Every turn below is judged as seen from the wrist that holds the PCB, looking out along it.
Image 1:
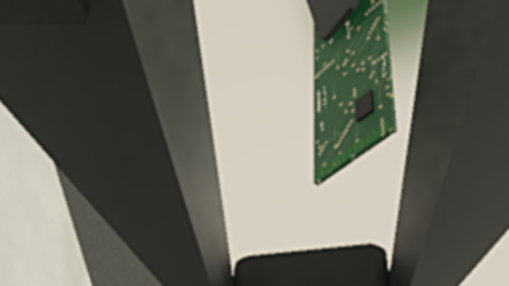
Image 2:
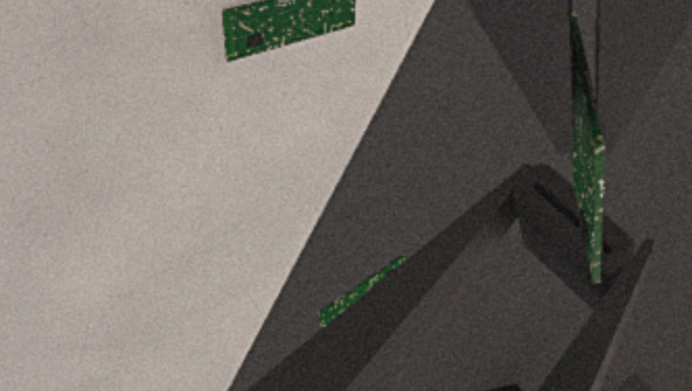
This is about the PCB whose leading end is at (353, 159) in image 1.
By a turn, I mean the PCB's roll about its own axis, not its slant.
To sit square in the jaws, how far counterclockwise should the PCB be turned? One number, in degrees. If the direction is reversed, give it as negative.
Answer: -10
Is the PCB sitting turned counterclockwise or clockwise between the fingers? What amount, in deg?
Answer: Counterclockwise, 10°
